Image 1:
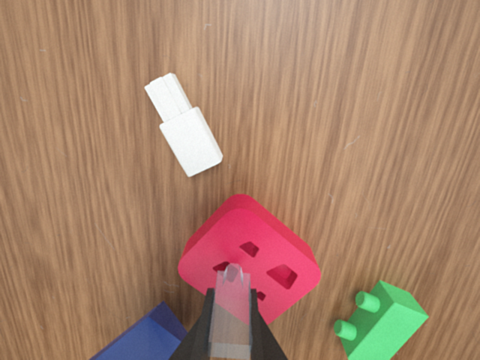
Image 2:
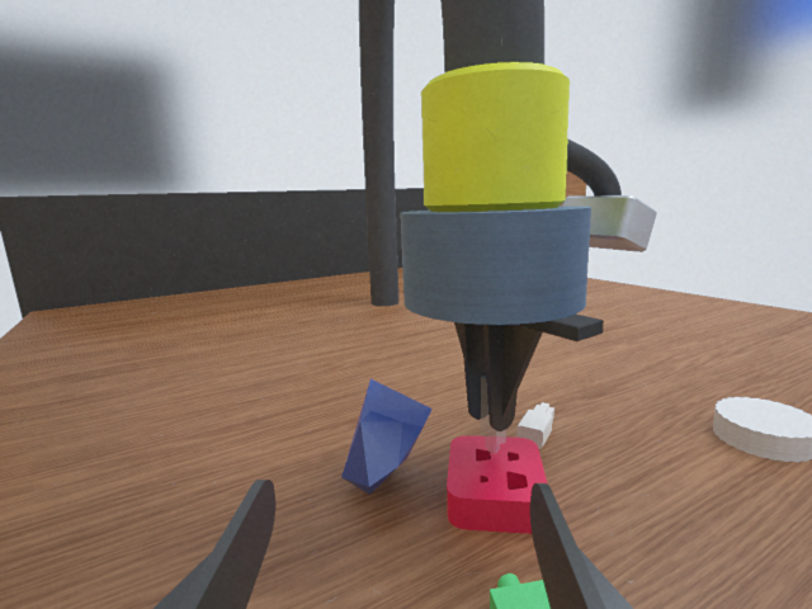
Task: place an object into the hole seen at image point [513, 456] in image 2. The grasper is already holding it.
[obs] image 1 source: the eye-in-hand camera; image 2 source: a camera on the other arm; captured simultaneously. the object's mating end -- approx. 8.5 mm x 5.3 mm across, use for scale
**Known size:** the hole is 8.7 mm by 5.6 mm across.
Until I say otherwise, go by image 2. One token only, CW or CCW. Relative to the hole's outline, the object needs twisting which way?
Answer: CW

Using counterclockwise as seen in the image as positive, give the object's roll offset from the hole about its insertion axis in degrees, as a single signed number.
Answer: 37

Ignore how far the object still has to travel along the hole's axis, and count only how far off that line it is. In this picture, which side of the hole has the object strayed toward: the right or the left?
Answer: It has strayed toward the left.
